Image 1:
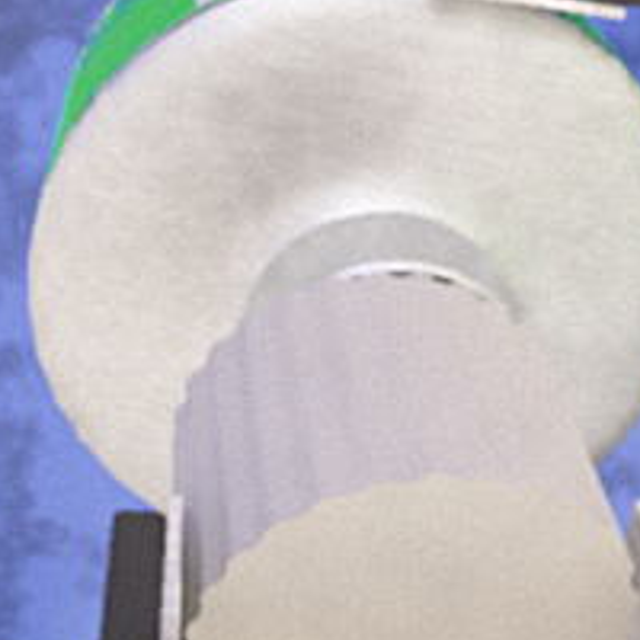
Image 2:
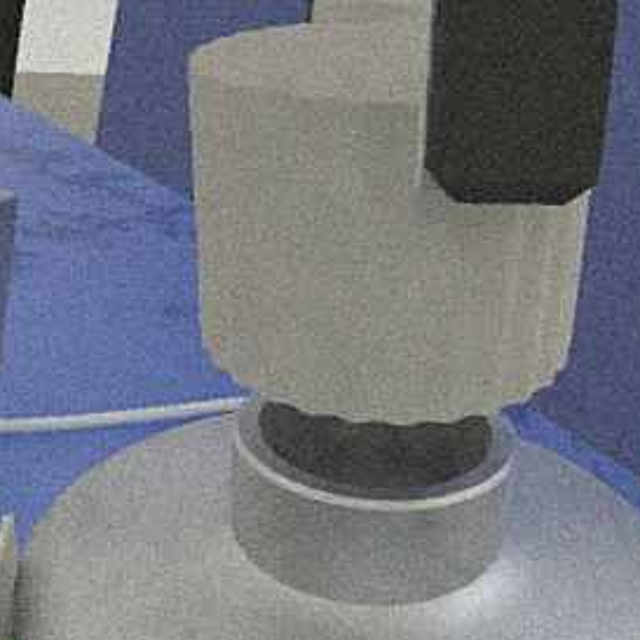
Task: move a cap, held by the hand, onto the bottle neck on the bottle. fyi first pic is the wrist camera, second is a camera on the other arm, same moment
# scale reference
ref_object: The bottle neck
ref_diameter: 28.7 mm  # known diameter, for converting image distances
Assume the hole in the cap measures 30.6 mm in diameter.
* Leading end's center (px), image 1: (367, 438)
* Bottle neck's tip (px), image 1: (389, 392)
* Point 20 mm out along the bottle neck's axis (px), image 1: (414, 521)
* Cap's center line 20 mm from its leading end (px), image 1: (401, 590)
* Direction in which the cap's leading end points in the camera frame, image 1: [-0.02, -0.56, 0.83]
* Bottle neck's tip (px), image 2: (376, 424)
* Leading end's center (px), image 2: (385, 325)
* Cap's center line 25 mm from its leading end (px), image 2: (394, 75)
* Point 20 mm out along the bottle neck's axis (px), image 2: (391, 232)
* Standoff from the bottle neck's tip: 9.3 mm
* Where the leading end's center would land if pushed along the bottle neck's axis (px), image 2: (378, 409)
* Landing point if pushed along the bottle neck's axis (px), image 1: (357, 383)
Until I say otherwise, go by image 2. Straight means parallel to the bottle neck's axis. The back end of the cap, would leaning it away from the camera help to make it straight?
Yes
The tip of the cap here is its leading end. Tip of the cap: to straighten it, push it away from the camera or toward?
Toward
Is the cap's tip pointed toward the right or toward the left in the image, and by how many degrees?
Toward the right, 2°
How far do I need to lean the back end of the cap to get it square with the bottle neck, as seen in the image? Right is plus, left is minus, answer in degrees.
2°
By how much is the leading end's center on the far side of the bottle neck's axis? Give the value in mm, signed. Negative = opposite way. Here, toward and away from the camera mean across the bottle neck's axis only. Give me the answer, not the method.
3.4
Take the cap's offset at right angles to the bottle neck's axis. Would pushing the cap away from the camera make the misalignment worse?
Yes
